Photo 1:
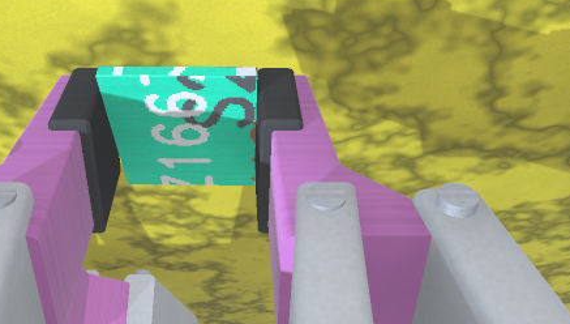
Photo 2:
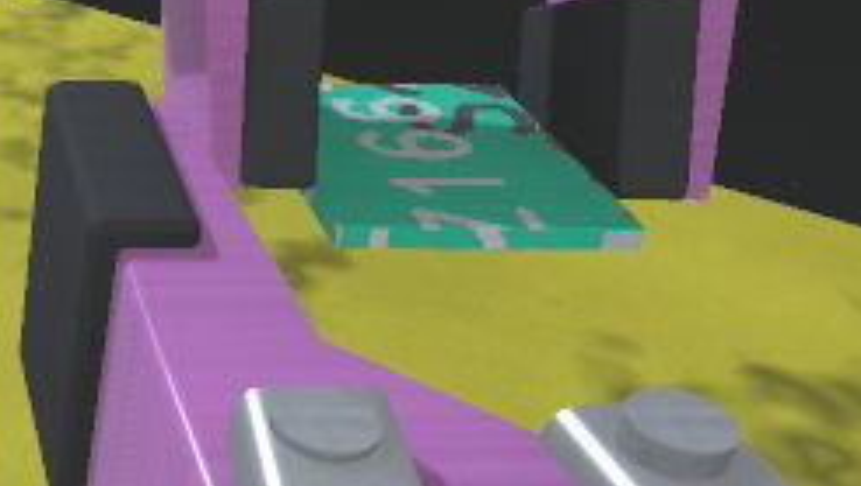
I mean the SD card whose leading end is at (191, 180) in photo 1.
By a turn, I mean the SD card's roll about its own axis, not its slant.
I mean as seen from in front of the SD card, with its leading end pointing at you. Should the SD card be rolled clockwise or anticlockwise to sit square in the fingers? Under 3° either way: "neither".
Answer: neither
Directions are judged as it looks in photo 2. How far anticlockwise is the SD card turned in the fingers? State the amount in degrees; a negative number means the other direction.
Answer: 1.1
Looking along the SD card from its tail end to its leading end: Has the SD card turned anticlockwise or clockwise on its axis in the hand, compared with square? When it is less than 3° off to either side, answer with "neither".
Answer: neither
